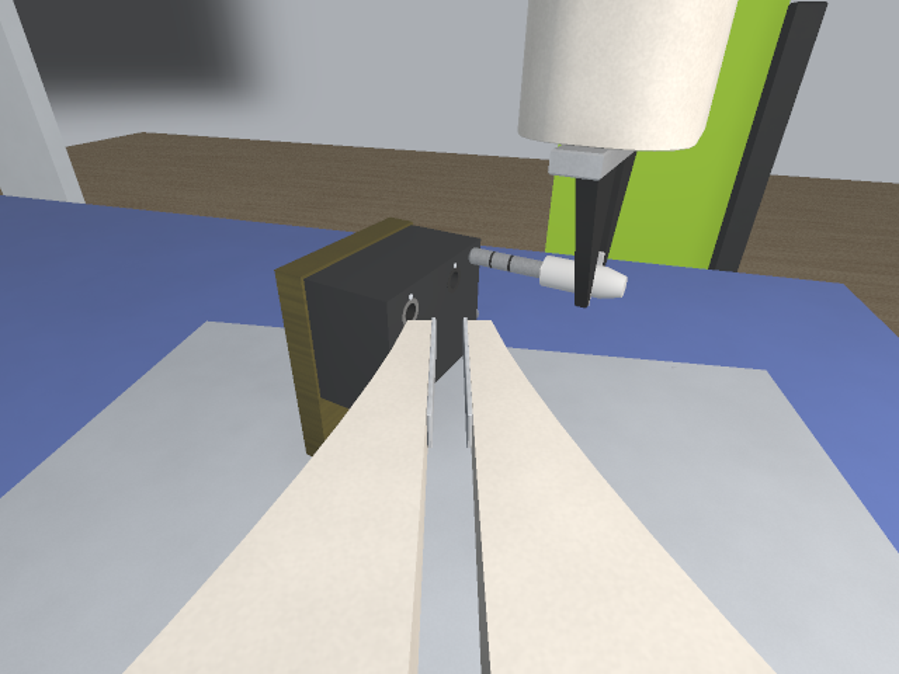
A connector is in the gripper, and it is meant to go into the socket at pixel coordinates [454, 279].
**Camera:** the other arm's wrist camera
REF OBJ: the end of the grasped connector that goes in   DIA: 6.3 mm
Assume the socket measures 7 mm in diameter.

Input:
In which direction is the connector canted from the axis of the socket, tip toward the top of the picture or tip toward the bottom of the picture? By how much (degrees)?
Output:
0°
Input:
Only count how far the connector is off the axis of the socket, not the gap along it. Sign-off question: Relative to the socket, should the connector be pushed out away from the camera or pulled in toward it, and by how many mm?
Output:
Out away from the camera, 4 mm
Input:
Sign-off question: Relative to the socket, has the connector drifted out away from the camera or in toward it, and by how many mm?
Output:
In toward the camera, 4 mm
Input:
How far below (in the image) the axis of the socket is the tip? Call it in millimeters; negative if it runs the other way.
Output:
-11
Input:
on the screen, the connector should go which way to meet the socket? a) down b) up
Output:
a
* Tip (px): (471,255)
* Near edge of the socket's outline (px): (450,279)
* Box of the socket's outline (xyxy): [450, 271, 458, 288]
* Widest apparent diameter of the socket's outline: 17 px
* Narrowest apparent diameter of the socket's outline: 7 px
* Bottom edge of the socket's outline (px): (452,288)
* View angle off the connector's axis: 67°
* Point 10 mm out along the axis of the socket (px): (476,285)
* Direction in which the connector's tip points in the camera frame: [-0.88, -0.25, 0.40]
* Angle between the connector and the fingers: 90°
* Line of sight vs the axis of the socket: 65°
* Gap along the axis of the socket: 7 mm
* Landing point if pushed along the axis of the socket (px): (456,252)
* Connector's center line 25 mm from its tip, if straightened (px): (531,268)
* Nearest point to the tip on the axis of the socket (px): (468,283)
